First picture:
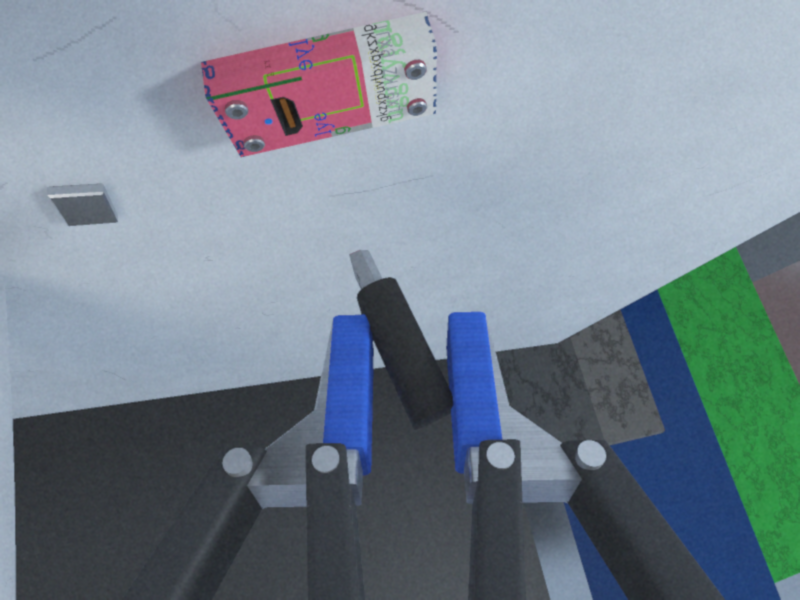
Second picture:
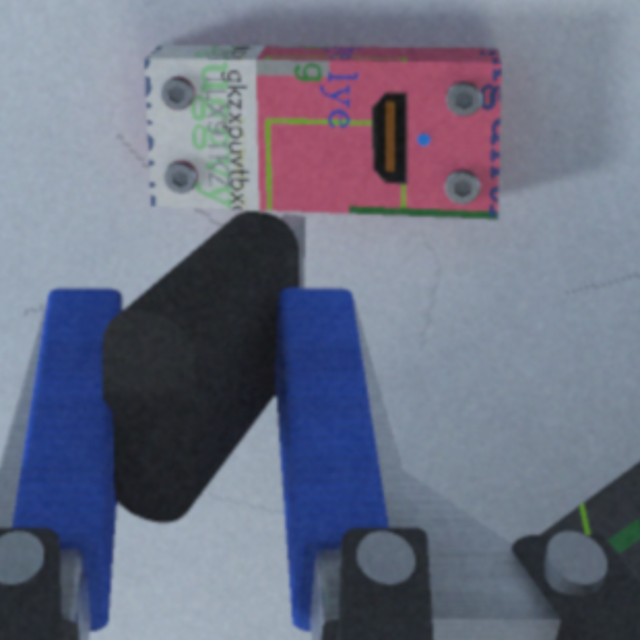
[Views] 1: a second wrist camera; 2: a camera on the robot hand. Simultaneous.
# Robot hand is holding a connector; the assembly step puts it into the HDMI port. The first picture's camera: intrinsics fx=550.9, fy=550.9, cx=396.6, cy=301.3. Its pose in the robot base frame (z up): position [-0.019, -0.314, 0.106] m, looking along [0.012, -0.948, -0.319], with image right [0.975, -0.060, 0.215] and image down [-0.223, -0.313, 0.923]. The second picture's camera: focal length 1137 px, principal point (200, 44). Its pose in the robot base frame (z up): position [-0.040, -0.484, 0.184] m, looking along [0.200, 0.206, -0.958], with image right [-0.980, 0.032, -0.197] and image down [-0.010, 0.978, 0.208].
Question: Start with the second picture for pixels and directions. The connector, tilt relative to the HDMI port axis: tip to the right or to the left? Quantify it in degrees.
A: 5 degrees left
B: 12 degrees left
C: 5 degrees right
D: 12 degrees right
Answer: D
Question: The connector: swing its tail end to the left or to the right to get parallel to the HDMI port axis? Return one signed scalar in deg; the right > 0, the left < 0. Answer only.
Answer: 12
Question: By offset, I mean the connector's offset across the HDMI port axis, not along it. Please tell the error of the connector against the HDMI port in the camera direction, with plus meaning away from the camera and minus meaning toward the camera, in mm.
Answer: +5.2 mm
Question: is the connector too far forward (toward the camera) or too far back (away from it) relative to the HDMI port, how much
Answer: too far back, 5.2 mm
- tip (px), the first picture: (361, 262)
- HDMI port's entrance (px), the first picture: (288, 116)
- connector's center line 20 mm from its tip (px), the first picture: (398, 340)
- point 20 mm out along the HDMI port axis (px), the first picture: (300, 182)
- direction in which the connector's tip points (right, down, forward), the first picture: [-0.42, -0.86, 0.29]
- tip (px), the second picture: (287, 268)
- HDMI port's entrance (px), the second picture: (389, 138)
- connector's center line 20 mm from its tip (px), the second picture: (224, 336)
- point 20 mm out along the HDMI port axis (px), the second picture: (384, 179)
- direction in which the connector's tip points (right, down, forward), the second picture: [0.40, -0.18, 0.90]
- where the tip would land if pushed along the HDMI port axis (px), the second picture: (323, 154)
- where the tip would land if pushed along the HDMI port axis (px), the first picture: (326, 99)
